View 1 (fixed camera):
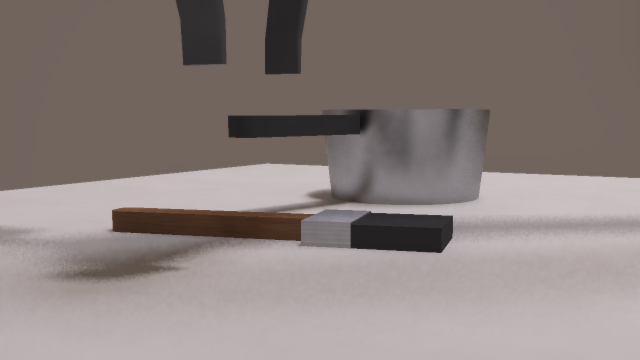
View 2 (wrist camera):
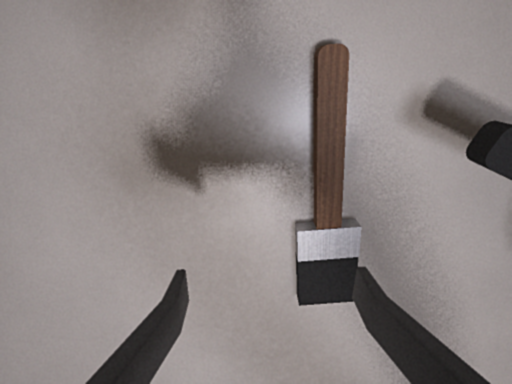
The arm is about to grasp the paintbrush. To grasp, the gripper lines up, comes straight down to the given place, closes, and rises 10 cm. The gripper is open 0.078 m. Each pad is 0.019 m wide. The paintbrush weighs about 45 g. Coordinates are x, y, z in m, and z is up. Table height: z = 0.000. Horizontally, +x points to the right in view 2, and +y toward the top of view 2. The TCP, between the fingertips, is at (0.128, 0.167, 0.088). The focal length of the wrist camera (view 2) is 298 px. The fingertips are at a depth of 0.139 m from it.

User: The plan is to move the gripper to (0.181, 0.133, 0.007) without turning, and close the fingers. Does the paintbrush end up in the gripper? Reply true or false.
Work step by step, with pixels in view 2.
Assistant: Open fingertips: (281, 247) and (382, 245)
Their height above the table: 0.007 m
Way in: clear.
The fingers overlap it by 0.006 m from their tips.
Width at the pads: 0.048 m
Once gripped, the pads press on it about 5° from head-on.
Weight: about 45 g
Center of mass: (327, 219), 0.026 m horizontally from the middle of where it's gripped
The pads can hold that.
Answer: true
